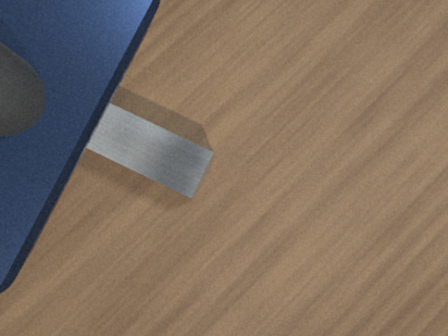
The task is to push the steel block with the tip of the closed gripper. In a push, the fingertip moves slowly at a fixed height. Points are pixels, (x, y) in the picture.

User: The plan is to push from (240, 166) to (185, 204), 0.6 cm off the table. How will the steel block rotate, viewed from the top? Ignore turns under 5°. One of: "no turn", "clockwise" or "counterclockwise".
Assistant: clockwise
